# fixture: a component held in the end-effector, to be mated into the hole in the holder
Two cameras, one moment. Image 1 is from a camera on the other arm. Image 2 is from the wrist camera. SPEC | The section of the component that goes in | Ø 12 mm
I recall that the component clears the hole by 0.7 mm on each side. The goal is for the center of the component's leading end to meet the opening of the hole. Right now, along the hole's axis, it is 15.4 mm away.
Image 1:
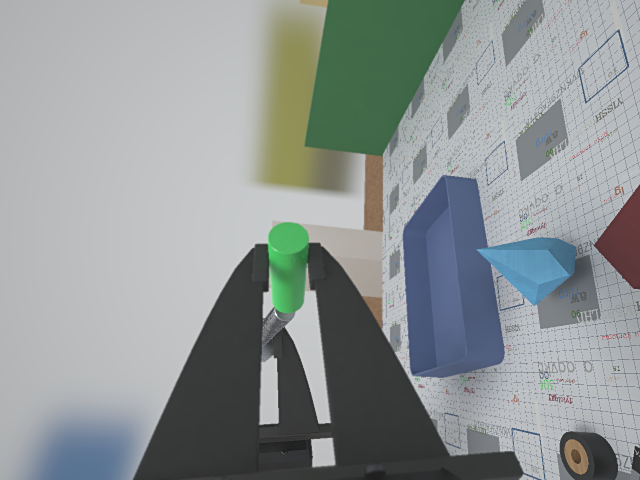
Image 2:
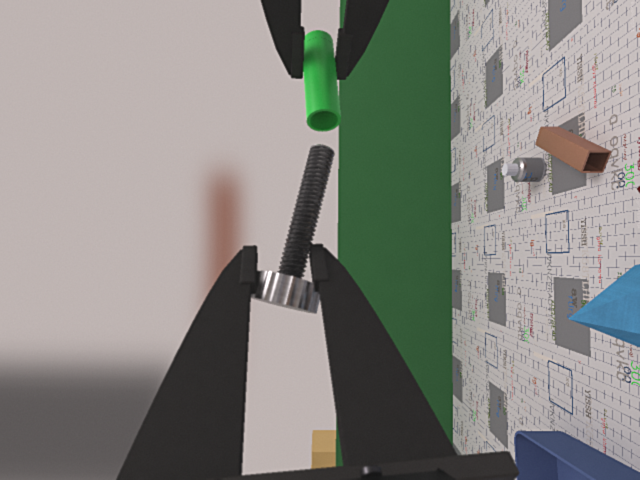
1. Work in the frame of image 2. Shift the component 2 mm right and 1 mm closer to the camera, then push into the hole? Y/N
No. Tilt the component's back end 17 deg right and 7 deg closer to the camera, pivoting on its leading end. Then make that move, and push it straight in.
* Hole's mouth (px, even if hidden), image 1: (288, 298)
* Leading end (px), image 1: (285, 310)
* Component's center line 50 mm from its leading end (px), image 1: (263, 334)
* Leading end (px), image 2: (322, 150)
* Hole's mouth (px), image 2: (323, 120)
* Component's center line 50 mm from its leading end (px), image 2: (295, 254)
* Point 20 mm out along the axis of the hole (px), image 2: (326, 156)
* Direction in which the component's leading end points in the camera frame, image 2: [0.23, -0.95, 0.23]
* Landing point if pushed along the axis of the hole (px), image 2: (320, 122)
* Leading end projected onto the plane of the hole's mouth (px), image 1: (285, 295)
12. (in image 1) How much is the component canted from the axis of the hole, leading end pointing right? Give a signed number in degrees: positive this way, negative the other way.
16
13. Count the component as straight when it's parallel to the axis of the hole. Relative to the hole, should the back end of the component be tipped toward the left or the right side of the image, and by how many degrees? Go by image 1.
Toward the right side, 16 degrees
